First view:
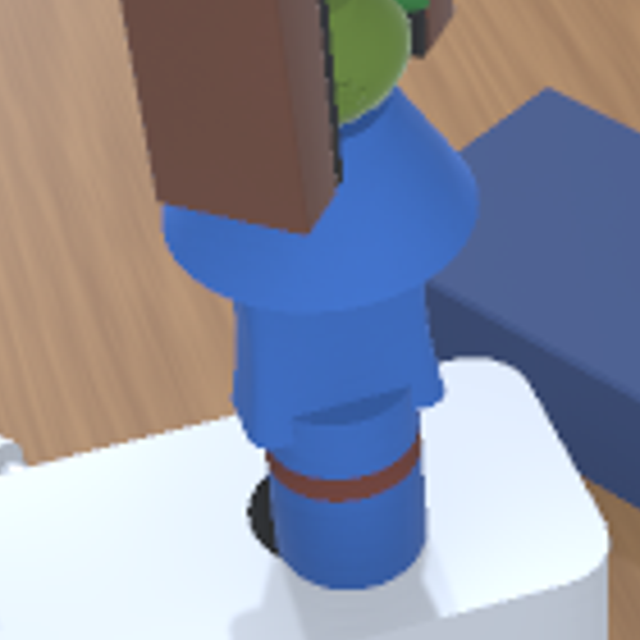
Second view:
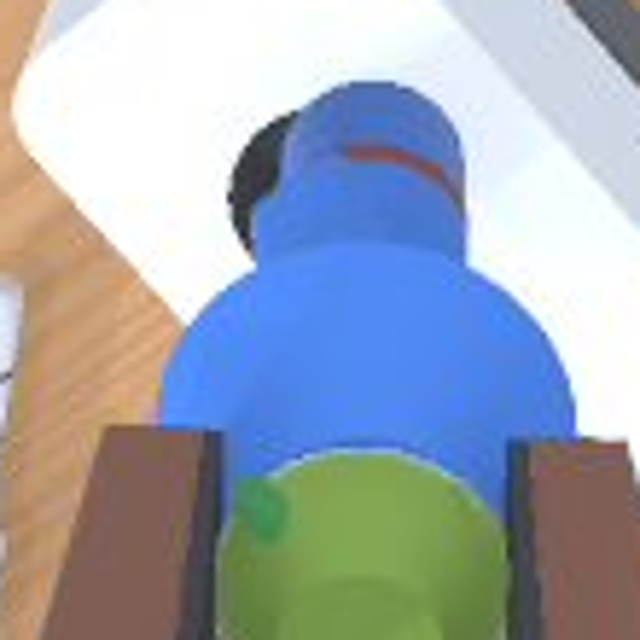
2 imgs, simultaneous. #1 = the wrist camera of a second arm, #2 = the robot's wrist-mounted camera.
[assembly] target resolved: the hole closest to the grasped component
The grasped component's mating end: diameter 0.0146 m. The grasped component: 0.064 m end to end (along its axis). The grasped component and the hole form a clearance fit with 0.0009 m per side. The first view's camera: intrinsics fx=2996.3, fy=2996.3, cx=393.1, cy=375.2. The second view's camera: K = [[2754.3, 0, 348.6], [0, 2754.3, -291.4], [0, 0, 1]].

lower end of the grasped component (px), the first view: (352, 537)
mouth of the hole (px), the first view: (331, 508)
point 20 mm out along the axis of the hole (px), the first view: (319, 354)
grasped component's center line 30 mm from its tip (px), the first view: (329, 302)
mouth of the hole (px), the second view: (330, 200)
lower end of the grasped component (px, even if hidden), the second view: (372, 161)
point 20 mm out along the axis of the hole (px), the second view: (320, 319)
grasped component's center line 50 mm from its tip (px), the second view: (363, 511)
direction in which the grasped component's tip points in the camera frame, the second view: [0.02, -0.27, 0.96]
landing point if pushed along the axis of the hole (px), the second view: (372, 160)
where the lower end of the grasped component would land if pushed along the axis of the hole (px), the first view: (352, 539)
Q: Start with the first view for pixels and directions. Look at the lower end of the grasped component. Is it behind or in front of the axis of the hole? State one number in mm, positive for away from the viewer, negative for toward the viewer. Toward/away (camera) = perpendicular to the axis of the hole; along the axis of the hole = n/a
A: -4.5
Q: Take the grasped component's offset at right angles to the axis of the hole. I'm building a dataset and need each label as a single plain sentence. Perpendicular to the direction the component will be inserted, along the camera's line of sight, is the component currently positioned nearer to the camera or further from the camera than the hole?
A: It is positioned nearer to the camera.
